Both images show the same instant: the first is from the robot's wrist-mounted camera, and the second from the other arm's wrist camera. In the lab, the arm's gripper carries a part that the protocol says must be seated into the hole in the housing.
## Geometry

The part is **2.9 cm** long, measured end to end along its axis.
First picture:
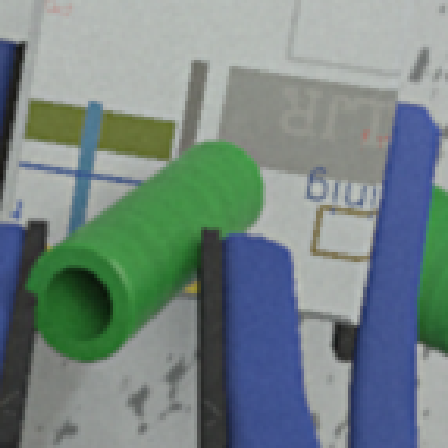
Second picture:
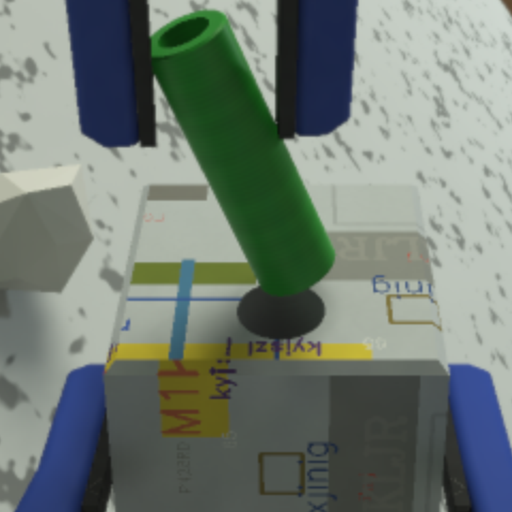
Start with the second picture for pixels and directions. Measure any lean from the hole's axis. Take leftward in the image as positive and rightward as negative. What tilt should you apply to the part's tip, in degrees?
22°
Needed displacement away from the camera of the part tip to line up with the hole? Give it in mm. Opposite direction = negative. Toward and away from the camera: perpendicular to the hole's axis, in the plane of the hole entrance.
-3
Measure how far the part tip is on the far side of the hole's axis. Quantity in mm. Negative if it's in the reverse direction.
3
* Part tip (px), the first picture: [218, 189]
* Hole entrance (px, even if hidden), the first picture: [193, 211]
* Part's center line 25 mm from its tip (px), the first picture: [103, 283]
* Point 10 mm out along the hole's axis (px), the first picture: [194, 255]
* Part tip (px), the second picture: [296, 266]
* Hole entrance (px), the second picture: [281, 309]
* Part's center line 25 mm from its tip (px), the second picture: [201, 70]
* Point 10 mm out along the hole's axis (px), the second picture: [280, 229]
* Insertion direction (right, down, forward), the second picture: [0.00, 0.91, 0.42]
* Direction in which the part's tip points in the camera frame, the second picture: [0.37, 0.84, 0.39]
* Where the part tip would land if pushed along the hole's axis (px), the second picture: [296, 288]
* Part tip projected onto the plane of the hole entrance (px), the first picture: [218, 177]
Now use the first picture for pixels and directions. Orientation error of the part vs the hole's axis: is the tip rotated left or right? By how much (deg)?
Right, 21 degrees
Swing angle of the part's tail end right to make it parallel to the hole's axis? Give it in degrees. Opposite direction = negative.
21
